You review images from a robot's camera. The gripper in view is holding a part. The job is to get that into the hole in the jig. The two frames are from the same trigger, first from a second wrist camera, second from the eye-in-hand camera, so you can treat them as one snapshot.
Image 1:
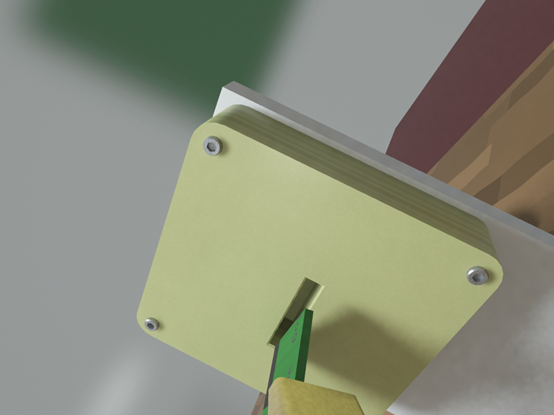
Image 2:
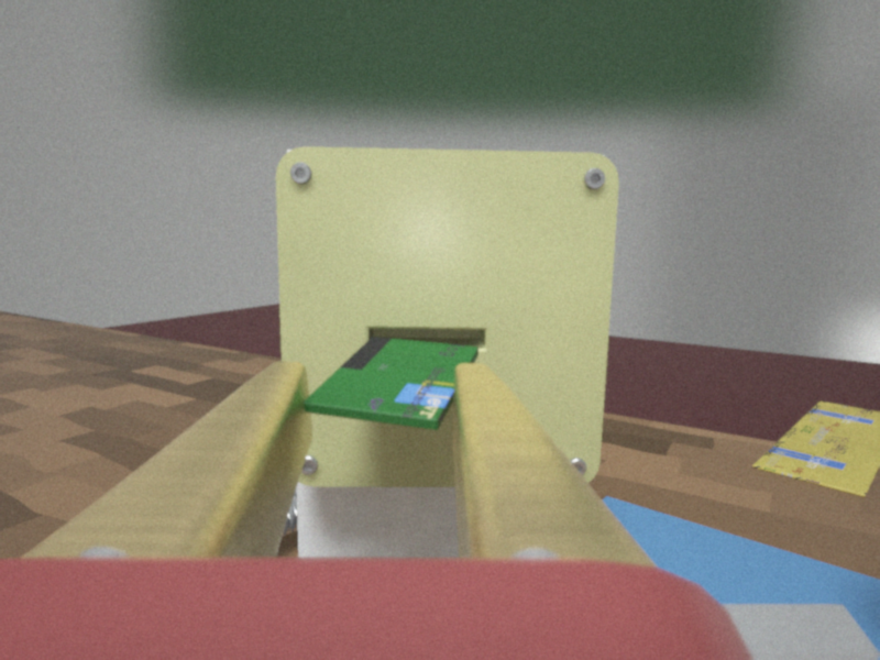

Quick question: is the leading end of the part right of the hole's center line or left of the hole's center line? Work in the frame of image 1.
Right

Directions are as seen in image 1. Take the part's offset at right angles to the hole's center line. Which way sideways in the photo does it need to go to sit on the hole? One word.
left

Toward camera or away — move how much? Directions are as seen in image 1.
0.7 mm toward the camera.

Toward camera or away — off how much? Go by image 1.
0.7 mm away from the camera.

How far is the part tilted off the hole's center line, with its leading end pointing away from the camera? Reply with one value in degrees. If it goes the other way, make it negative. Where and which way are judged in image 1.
-18

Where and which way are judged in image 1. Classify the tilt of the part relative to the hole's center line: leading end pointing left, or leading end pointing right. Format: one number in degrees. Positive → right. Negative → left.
-8

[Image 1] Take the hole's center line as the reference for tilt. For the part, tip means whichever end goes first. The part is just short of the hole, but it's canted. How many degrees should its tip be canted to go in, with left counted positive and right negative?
-8°
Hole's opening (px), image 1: (293, 317)
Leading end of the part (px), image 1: (292, 329)
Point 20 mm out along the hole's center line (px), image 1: (274, 376)
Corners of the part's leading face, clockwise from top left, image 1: (305, 307), (313, 310), (282, 348), (275, 346)
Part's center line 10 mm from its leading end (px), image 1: (286, 367)
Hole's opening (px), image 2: (427, 338)
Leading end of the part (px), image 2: (424, 345)
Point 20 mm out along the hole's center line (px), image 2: (426, 358)
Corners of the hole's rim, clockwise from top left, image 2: (368, 328), (486, 330), (485, 349), (368, 347)
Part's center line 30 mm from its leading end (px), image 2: (372, 410)
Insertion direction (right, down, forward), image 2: [-0.02, -0.17, 0.98]
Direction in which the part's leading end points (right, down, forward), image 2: [0.27, -0.34, 0.90]
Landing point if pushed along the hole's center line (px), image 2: (424, 342)
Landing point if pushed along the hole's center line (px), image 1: (295, 320)
